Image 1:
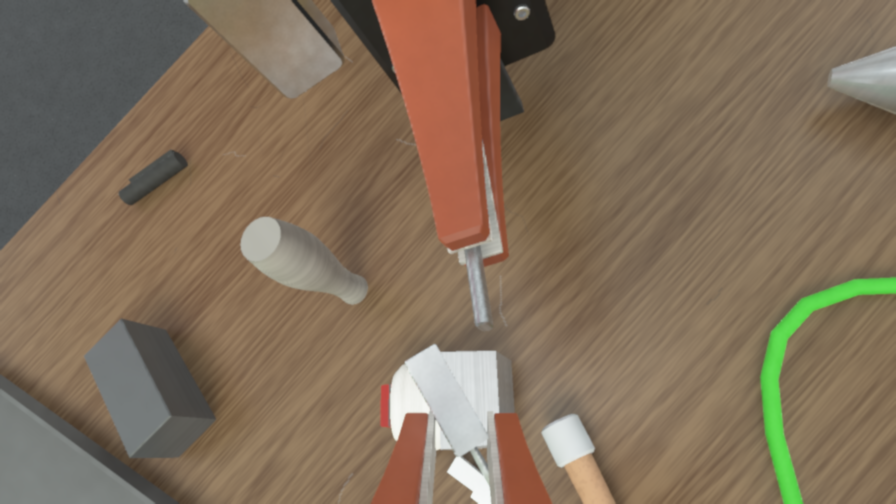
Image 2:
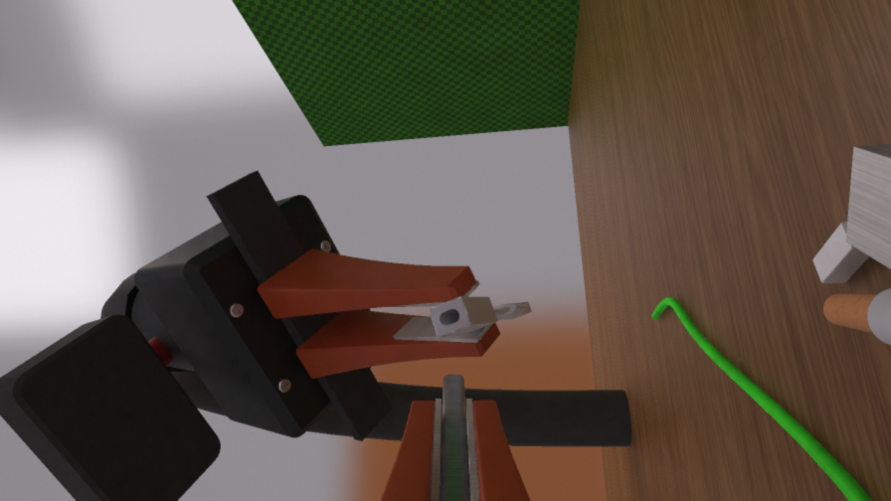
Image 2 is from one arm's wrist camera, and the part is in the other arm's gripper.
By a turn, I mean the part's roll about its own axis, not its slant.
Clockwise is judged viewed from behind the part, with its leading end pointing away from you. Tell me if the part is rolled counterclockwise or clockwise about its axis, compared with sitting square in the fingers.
clockwise
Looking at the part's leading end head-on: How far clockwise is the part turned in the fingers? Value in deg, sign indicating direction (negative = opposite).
-5
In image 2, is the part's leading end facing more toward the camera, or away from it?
toward
